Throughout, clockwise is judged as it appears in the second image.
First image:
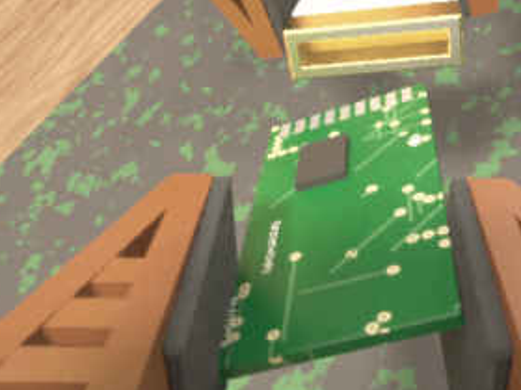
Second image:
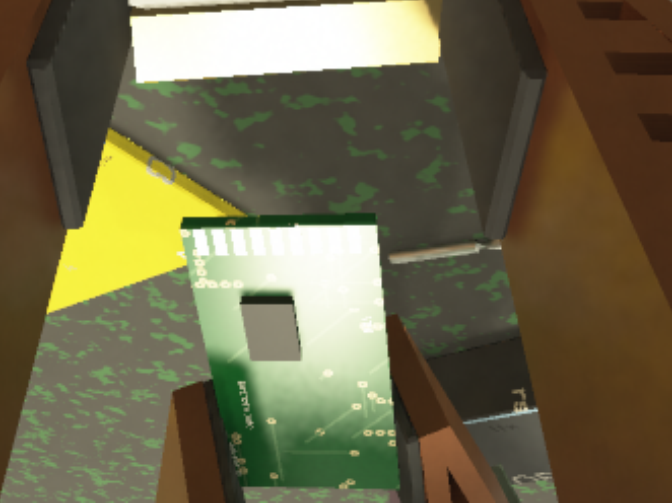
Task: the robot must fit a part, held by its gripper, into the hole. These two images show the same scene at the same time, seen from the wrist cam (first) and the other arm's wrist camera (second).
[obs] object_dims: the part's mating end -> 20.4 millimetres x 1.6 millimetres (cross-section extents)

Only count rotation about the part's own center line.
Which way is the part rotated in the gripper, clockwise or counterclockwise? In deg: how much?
Clockwise, 19.6°
